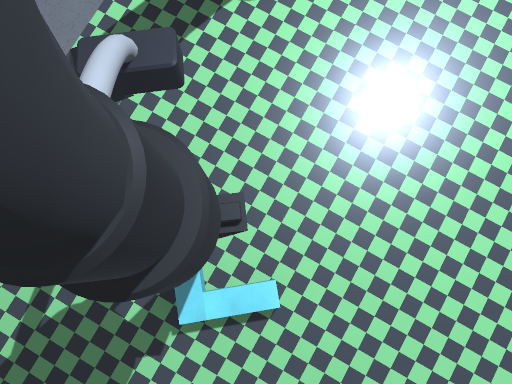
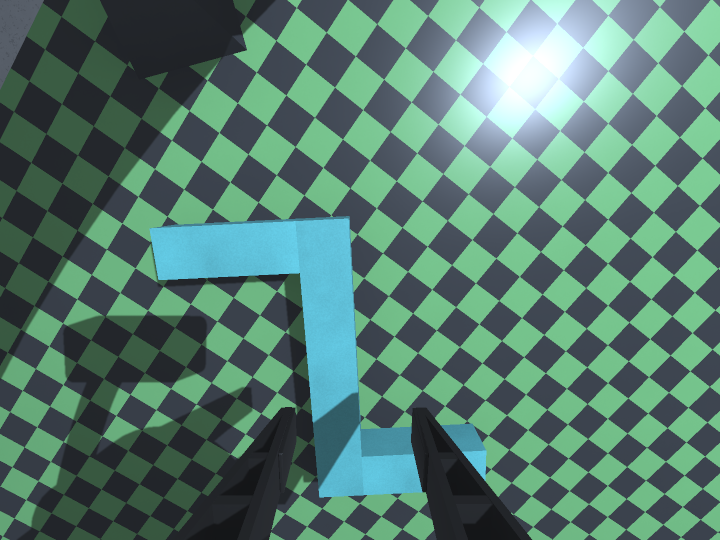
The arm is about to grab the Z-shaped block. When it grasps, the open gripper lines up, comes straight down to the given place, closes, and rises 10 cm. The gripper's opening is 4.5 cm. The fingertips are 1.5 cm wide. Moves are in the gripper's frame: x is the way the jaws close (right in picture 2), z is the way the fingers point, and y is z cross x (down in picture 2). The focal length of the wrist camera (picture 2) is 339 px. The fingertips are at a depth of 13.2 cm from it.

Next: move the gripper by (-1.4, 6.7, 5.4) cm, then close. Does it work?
No.
